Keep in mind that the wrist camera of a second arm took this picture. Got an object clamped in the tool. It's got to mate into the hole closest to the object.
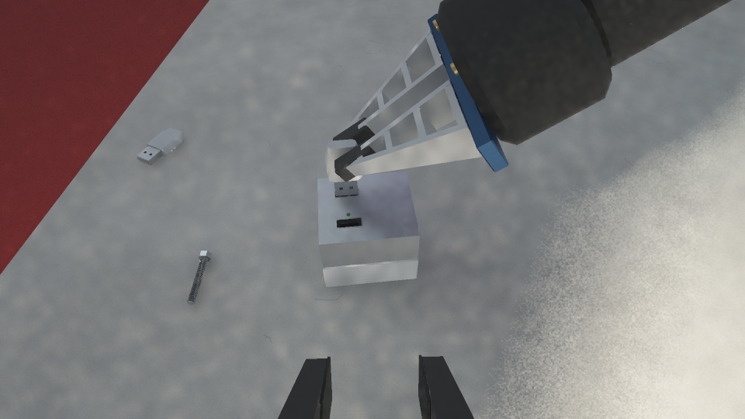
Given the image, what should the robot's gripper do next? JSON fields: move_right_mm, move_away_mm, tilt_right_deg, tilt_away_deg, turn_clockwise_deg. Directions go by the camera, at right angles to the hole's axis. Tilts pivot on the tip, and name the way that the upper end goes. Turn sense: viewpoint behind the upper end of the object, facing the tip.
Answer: {"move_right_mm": -0.1, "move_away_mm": 0.0, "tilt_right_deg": 0, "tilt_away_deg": 0, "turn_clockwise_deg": 0}
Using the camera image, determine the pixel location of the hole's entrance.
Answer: [346, 192]
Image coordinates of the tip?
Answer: [346, 192]
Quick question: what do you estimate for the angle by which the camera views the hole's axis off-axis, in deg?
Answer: 42.8°
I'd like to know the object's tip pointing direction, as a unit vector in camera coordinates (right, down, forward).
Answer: [0.02, 0.65, 0.76]
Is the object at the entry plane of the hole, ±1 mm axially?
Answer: Yes
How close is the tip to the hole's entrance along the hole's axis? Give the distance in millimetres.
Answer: 0.2 mm
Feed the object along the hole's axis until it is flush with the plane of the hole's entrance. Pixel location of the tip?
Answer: [346, 192]
